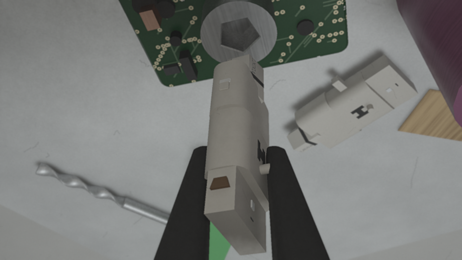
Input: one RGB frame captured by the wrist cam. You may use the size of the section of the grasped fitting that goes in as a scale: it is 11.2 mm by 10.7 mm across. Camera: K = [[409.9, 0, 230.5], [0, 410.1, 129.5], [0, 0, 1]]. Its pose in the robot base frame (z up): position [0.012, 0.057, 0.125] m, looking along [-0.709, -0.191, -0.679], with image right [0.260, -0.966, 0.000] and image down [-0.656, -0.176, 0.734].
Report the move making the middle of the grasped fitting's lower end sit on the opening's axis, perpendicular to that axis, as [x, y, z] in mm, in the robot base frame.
[4.3, 2.6, 0.0]
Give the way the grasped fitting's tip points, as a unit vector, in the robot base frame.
[0.06, -0.03, -1.00]
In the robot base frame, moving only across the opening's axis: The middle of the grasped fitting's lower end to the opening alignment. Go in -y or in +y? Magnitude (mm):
+y, 2.6 mm
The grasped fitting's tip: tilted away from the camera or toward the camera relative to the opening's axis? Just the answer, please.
toward
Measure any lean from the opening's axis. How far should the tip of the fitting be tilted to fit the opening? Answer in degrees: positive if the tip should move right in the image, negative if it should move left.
-3°
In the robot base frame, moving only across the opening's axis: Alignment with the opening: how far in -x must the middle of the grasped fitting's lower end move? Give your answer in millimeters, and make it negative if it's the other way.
-4.3
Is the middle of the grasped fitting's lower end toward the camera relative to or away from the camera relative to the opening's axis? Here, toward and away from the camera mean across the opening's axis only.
away
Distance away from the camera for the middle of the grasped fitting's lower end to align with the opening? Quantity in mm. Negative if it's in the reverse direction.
-4.8
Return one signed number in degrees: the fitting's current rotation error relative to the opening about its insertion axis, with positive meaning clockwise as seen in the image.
-6
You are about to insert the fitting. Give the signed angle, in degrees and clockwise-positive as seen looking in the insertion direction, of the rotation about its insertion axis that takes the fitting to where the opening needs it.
+6°
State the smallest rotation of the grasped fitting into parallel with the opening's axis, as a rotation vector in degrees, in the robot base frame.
[2, 3, 0]
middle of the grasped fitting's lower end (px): (243, 68)
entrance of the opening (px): (238, 35)
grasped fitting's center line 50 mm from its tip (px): (237, 223)
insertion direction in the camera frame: [0.00, -0.73, 0.68]
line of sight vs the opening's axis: 34°
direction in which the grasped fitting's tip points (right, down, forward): [0.04, -0.77, 0.64]
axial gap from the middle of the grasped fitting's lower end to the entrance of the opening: 9.5 mm
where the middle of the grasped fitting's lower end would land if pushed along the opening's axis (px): (242, 48)
